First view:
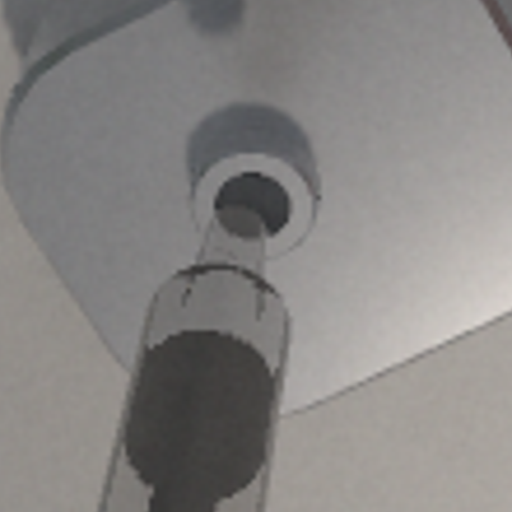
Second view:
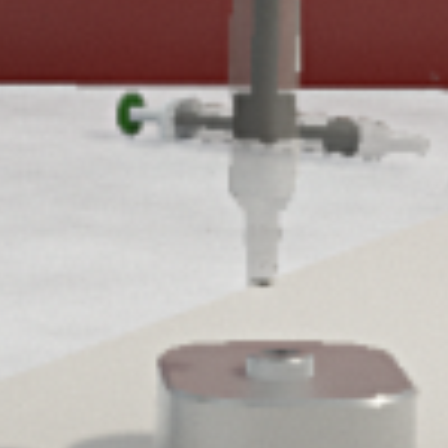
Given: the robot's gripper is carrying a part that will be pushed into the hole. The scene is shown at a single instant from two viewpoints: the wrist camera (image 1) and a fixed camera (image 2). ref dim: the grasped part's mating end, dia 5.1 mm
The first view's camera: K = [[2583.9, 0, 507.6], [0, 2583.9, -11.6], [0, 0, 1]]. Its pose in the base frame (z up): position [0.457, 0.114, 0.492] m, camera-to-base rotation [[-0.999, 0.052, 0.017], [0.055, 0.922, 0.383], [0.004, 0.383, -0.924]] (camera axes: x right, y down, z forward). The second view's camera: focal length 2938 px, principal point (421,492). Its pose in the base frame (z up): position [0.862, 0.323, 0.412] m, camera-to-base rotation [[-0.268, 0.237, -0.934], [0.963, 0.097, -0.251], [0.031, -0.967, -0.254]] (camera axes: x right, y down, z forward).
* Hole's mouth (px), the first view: (253,206)
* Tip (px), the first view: (236,233)
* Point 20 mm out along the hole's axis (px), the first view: (226,348)
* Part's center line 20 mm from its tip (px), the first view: (206,387)
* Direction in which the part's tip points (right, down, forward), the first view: [0.00, -0.38, 0.92]
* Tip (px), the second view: (261,283)
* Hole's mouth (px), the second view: (280,352)
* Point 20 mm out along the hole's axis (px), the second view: (282,210)
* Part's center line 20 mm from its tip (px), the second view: (263,139)
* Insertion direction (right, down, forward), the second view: [-0.03, 0.97, 0.25]
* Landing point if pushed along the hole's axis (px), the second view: (260,350)
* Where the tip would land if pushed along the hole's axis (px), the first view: (249,169)

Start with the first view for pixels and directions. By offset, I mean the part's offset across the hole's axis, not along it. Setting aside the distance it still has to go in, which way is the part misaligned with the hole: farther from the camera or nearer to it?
Nearer

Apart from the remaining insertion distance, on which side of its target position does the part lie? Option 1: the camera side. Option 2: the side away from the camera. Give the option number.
1
